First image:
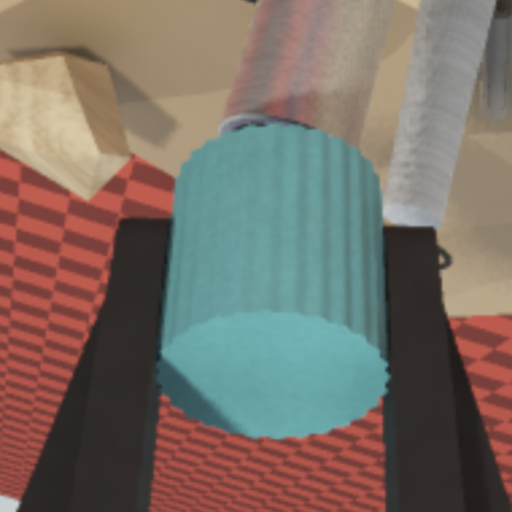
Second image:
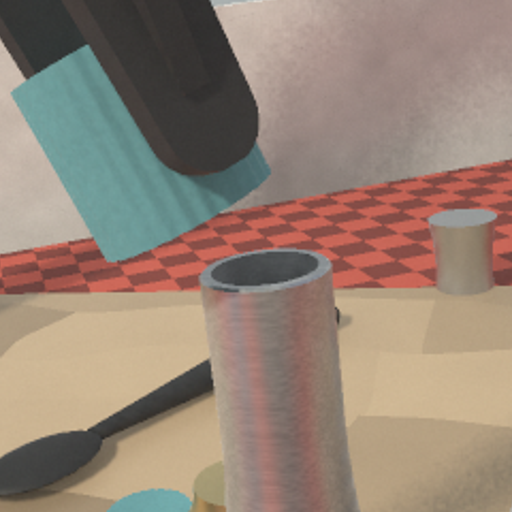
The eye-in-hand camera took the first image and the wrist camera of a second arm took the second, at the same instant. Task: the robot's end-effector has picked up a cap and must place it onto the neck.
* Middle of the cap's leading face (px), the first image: (278, 192)
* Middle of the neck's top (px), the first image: (285, 150)
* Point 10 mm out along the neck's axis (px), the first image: (261, 235)
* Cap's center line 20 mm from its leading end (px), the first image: (272, 370)
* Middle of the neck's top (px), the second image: (264, 267)
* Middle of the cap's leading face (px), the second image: (188, 215)
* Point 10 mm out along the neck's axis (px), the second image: (255, 184)
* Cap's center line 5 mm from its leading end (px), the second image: (166, 175)
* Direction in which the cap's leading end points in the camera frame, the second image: [0.47, 0.85, 0.22]
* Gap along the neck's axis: 0.80 cm
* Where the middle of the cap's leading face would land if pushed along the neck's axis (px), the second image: (197, 282)
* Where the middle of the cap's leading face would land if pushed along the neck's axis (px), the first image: (297, 122)

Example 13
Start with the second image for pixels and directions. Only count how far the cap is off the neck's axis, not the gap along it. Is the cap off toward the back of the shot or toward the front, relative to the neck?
Toward the front

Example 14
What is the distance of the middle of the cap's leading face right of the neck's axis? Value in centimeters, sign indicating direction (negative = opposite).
-0.79

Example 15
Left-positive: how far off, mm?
7.9 mm

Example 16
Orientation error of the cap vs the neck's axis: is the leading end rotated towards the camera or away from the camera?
Towards

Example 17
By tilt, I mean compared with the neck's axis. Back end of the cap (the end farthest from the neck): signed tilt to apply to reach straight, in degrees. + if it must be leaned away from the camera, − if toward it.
-4°

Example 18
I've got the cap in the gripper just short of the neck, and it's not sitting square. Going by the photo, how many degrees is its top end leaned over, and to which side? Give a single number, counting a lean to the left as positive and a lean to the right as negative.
21°

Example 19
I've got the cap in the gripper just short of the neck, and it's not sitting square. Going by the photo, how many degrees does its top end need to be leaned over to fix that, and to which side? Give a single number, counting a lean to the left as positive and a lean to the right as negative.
-21°
